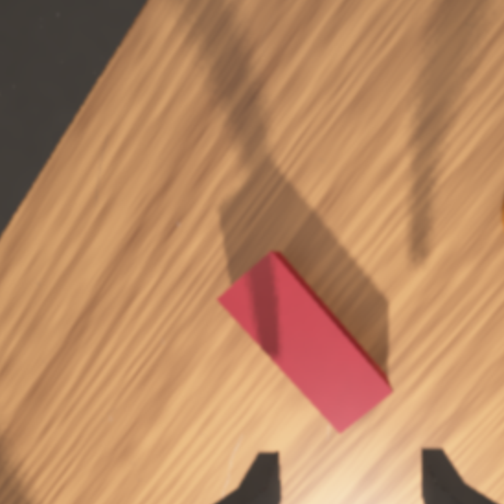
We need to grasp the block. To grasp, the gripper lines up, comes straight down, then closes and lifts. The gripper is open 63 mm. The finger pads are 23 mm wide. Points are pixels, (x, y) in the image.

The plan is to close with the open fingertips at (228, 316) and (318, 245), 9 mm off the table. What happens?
It's held firmly, and lifts cleanly.
